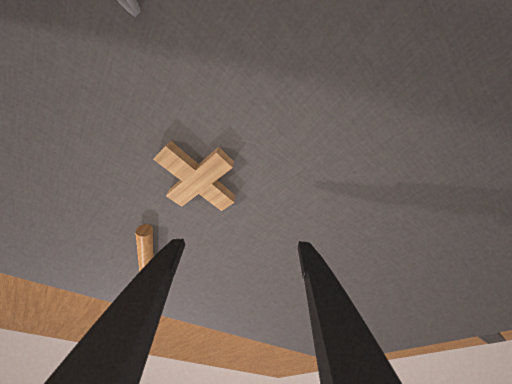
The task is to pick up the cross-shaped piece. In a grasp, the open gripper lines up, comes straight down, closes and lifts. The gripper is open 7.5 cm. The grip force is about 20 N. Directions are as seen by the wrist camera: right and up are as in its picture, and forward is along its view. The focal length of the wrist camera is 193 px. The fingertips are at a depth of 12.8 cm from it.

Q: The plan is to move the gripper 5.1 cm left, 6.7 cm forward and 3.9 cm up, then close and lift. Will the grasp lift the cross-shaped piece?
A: No.
